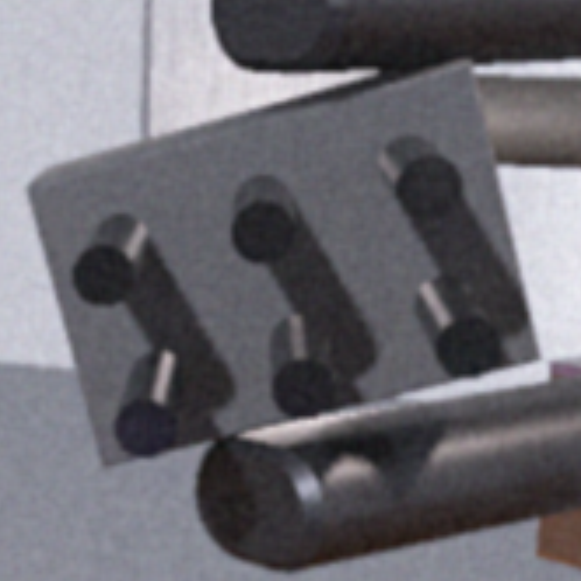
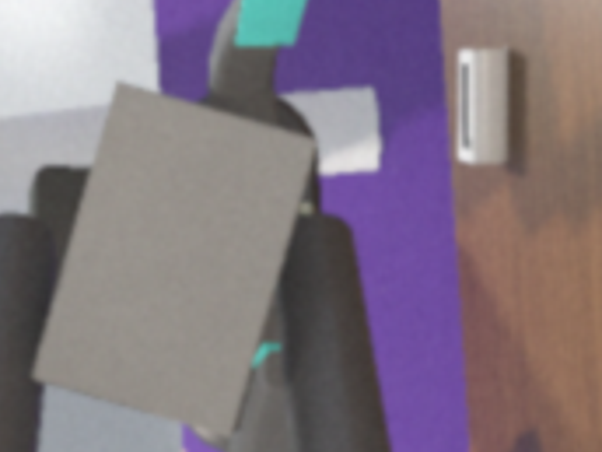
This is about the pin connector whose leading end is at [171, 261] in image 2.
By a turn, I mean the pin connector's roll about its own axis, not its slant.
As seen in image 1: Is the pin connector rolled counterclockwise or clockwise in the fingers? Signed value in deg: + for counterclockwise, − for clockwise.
16.2

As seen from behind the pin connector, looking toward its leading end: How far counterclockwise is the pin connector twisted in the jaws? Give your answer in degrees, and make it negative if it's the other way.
-16.2

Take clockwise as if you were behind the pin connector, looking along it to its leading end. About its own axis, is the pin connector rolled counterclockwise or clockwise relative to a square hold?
clockwise

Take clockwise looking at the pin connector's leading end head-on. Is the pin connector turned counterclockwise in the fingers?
yes
